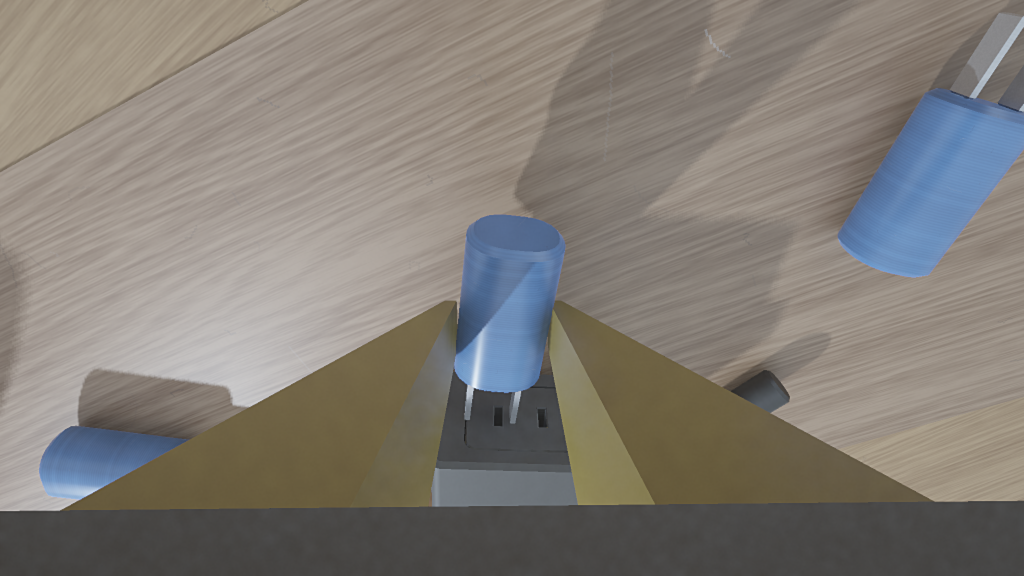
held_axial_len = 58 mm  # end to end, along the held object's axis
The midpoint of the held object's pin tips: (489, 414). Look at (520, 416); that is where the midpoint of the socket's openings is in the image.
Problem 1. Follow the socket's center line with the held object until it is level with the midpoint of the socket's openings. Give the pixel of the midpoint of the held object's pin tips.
(489, 420)
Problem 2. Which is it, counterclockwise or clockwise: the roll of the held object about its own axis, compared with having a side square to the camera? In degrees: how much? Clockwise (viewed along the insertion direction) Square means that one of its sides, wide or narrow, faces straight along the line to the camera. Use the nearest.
counterclockwise, 5 deg
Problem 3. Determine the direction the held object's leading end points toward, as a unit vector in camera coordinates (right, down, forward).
[-0.13, 0.84, 0.53]
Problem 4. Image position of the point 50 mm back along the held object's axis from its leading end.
(512, 262)
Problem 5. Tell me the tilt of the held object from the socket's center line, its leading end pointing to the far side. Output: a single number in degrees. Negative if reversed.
0
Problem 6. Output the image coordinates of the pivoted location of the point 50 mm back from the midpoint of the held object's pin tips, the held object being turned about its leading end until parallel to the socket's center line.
(498, 262)
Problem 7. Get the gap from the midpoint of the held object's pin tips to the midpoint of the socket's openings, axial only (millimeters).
2.5 mm
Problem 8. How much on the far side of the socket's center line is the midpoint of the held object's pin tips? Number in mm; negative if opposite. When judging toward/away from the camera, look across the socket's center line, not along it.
-2.5
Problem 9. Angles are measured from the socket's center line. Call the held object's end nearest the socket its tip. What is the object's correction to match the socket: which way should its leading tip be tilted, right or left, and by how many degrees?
Right, 4 degrees
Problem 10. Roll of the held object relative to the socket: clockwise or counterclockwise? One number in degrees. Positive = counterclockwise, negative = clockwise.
0
